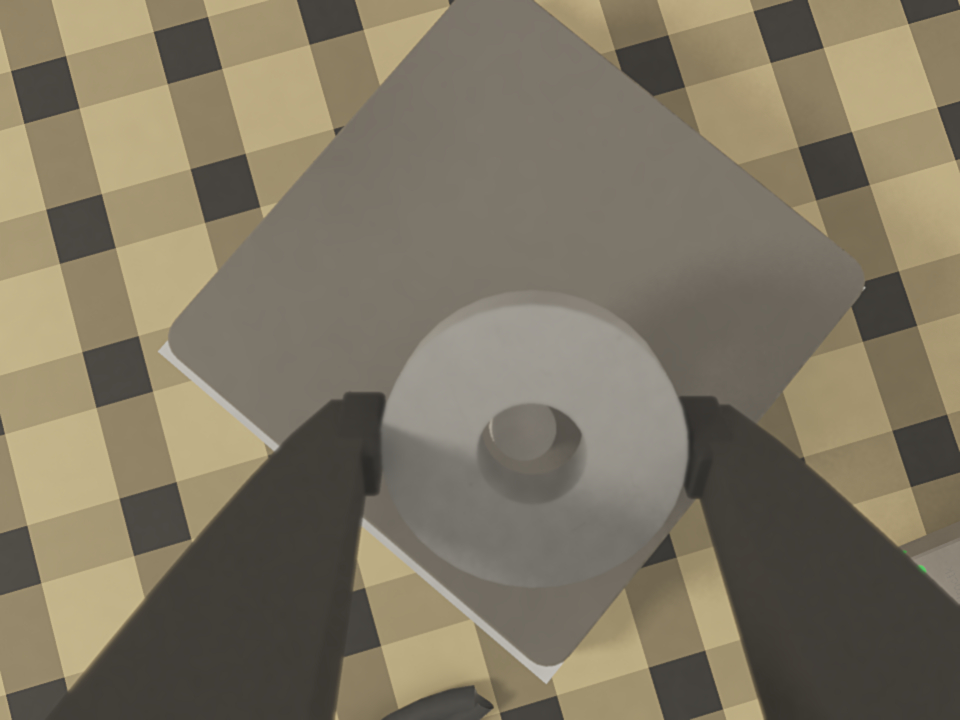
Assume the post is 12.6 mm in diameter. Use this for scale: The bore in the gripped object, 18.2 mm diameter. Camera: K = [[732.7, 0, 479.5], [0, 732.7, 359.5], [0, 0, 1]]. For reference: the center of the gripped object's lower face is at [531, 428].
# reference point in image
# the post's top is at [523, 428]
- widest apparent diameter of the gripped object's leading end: 281 px
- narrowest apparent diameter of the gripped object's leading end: 260 px
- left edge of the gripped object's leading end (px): [393, 424]
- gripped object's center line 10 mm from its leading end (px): [531, 451]
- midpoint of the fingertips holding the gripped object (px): [529, 414]
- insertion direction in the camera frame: [-0.01, 0.07, 1.00]
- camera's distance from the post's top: 14.3 cm
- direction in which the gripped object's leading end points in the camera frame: [0.07, -0.29, 0.95]
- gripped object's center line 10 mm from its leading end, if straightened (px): [536, 429]
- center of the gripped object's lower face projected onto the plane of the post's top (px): [527, 427]
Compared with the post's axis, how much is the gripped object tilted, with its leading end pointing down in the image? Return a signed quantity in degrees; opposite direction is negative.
-21
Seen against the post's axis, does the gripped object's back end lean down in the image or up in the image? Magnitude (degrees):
down, 21°
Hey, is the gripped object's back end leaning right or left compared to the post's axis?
left
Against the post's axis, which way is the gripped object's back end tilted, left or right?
left
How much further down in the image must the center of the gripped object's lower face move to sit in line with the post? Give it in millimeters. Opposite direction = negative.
+0.2
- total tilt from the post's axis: 22°
